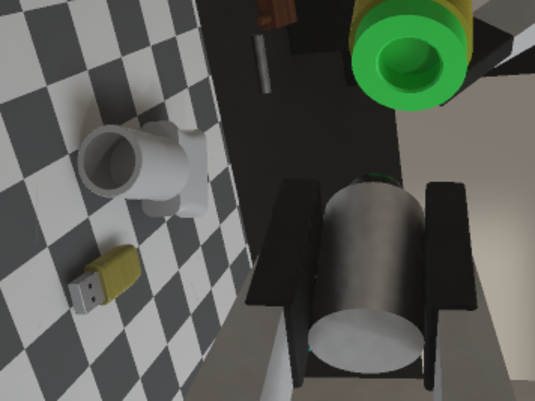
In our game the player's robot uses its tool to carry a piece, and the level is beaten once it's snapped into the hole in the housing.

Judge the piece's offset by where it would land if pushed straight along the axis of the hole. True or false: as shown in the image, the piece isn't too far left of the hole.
False
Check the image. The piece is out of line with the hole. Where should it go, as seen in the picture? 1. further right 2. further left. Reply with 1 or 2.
1
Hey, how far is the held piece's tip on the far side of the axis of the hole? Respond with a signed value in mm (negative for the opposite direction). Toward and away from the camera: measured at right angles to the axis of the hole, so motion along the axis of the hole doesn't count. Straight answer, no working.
-0.7
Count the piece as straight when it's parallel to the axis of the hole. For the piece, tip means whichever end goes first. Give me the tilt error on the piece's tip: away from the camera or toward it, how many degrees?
Away from the camera, 2°
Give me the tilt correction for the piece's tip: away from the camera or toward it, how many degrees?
Toward the camera, 2°
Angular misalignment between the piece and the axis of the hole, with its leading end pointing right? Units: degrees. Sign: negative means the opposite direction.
-2
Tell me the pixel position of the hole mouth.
(409, 66)
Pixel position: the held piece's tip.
(376, 193)
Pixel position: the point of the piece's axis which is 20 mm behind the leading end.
(370, 273)
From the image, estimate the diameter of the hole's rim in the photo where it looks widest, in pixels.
63
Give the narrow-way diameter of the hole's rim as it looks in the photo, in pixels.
52
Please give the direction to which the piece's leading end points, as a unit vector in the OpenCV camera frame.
[0.02, -0.74, 0.68]
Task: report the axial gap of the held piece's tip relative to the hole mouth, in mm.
42.7
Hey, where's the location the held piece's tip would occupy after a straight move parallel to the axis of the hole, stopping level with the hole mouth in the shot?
(390, 61)
